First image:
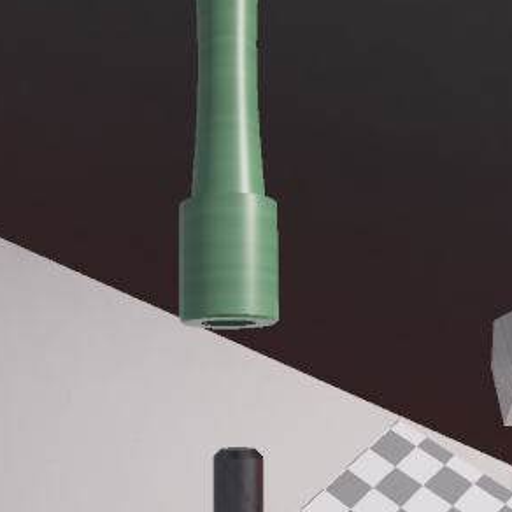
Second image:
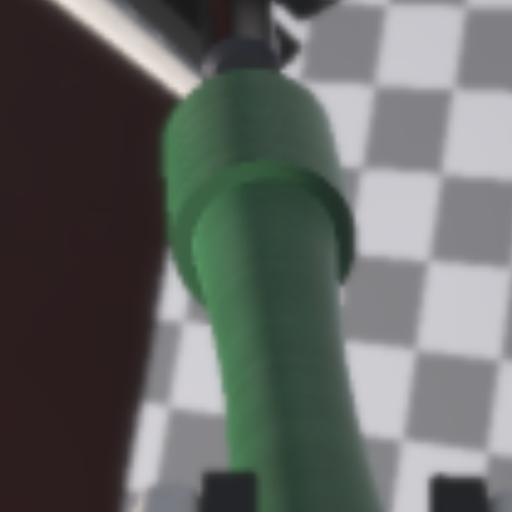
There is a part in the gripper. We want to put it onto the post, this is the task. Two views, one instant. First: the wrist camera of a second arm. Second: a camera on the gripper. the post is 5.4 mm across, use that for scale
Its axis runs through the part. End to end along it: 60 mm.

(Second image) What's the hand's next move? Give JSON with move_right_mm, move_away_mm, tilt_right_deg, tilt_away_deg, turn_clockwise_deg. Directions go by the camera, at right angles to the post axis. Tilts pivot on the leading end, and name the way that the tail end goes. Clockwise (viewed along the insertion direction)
{"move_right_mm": -0.2, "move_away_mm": 1.2, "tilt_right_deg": -2, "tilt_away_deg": -2, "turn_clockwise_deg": 0}

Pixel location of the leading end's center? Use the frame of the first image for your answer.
(228, 323)

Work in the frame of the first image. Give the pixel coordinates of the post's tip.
(238, 448)

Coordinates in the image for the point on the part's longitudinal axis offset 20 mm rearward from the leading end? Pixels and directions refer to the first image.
(227, 140)

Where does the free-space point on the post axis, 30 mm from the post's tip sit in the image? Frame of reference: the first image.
(237, 171)

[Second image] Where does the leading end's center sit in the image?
(248, 144)

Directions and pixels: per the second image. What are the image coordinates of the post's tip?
(241, 77)

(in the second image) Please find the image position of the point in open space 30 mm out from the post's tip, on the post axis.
(256, 290)

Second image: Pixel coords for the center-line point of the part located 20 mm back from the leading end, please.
(274, 310)

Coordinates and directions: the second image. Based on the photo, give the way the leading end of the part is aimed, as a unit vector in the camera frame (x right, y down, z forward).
[-0.02, -0.35, 0.94]

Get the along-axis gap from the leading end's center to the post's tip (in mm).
13.4

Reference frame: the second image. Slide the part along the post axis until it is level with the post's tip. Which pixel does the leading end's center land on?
(242, 61)

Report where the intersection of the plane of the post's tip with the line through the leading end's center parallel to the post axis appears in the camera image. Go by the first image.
(229, 449)
